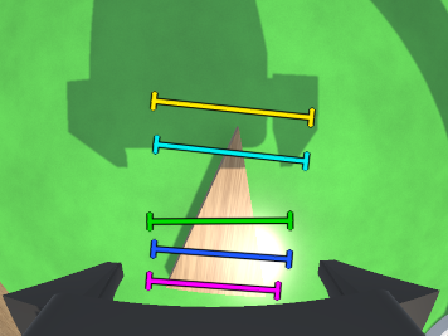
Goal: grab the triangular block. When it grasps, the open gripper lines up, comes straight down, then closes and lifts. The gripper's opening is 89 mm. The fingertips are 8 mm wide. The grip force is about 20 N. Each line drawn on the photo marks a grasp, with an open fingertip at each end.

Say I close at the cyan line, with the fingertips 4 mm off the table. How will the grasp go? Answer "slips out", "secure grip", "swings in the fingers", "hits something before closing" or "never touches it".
secure grip
